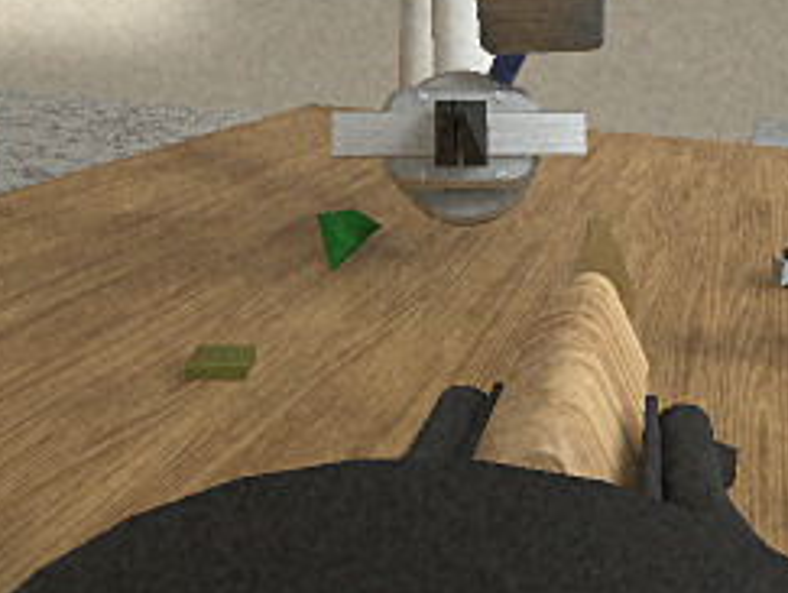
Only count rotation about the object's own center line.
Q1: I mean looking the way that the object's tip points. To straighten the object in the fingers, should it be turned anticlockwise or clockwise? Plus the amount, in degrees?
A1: 28° clockwise

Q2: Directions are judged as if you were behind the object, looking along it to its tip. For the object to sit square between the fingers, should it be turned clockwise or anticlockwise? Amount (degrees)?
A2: 28° clockwise

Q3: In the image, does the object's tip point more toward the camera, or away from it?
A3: Away

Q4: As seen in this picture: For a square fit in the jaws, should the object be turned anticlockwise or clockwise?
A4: Clockwise

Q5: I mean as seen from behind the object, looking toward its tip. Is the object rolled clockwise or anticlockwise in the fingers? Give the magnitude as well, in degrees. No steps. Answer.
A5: 28° anticlockwise
